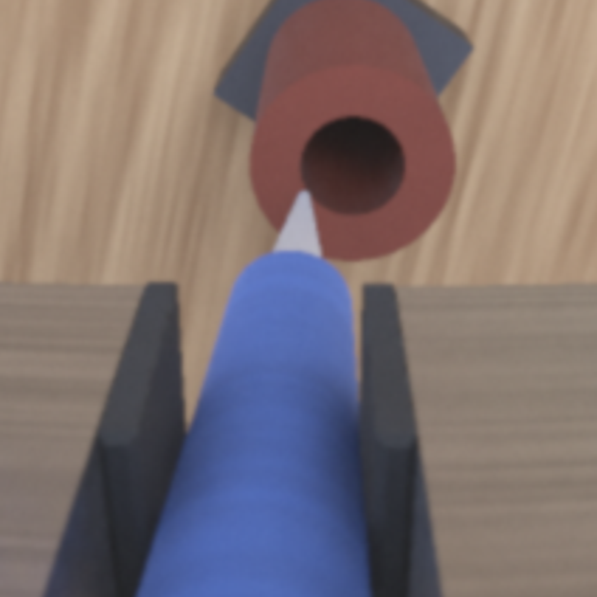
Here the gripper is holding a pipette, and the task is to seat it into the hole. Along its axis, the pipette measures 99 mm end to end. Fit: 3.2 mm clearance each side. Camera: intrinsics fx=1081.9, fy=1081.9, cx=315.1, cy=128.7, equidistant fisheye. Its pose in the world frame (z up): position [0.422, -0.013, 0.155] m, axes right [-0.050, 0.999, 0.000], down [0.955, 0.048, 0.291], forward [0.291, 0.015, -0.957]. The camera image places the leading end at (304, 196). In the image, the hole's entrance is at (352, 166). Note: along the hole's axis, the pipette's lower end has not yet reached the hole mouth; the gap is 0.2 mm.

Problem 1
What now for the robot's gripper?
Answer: Tilt the pipette's rear end 9° away from the viewer, pivoting on its leading end. Shift the pipette 6.0 mm to the right and 3.5 mm toward the viewer. Then guide it straight in.
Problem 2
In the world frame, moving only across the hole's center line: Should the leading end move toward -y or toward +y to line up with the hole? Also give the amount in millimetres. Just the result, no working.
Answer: +y, 5.7 mm
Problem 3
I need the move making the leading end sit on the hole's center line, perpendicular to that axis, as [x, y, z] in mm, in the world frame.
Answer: [-4.0, 5.7, 0.0]
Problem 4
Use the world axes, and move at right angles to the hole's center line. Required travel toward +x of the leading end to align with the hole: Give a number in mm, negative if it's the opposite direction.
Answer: -4.0
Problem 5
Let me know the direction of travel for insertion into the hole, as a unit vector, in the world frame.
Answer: [0.00, 0.00, -1.00]
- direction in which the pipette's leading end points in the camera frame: [0.01, -0.14, 0.99]
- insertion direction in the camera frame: [0.00, -0.29, 0.96]
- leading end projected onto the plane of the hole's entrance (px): (304, 195)
